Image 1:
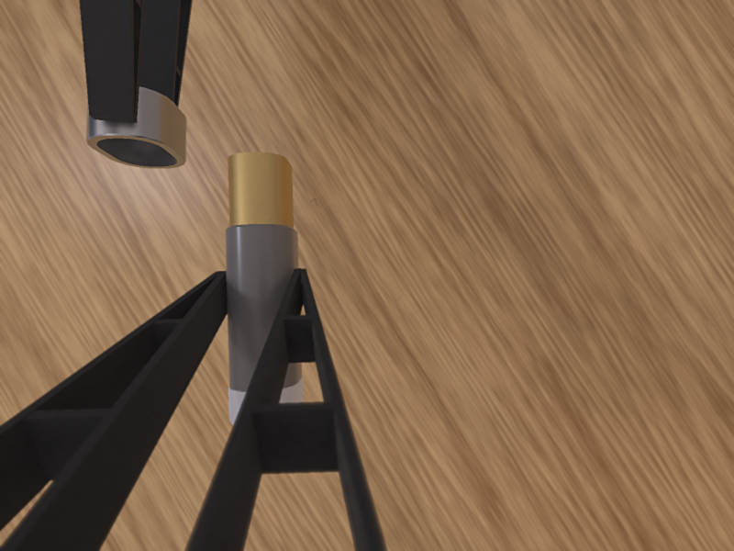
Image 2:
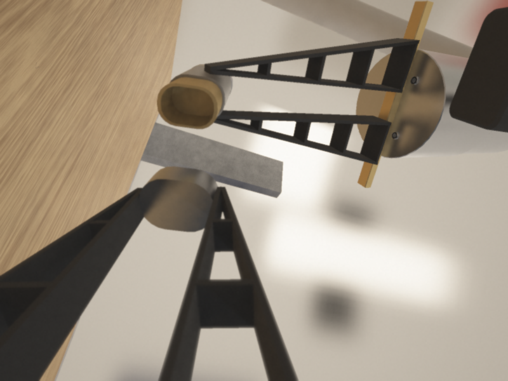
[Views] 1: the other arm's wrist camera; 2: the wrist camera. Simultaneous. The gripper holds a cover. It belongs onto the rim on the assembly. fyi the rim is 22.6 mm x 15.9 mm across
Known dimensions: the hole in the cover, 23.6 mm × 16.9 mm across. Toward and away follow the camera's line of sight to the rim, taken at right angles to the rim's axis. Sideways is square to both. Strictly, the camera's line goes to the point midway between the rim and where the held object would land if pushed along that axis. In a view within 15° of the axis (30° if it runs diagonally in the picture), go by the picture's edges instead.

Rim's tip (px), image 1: [261, 163]
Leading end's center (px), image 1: [139, 153]
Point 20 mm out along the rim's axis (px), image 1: [259, 93]
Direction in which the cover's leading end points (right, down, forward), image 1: [0.02, 1.00, -0.06]
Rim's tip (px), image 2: [187, 107]
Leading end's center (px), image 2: [185, 191]
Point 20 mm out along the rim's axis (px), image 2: [175, 119]
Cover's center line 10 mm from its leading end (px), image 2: [178, 202]
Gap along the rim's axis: 3.5 mm
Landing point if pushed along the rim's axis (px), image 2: [186, 187]
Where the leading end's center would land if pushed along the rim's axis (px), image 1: [139, 166]
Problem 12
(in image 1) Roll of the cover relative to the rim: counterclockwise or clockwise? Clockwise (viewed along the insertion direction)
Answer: Counterclockwise
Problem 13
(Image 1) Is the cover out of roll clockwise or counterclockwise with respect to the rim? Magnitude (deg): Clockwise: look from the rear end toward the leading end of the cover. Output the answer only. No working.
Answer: Counterclockwise, 2°
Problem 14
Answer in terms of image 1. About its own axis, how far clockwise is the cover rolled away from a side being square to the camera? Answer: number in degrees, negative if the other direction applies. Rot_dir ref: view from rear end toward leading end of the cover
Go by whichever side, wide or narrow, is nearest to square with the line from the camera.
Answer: 25
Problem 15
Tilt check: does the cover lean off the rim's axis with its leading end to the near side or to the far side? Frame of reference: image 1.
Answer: Near side
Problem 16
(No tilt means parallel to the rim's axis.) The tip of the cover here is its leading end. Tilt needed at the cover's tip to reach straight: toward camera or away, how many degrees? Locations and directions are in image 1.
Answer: Away, 2°
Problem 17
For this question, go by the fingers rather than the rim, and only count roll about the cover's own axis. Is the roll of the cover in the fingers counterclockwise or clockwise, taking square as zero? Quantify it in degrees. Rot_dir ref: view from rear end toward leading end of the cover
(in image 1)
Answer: Clockwise, 7°
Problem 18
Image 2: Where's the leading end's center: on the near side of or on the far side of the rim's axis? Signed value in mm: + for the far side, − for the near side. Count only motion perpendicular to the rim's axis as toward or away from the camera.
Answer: 30.0
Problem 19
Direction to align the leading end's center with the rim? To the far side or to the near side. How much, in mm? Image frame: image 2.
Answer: Near side, 30.0 mm
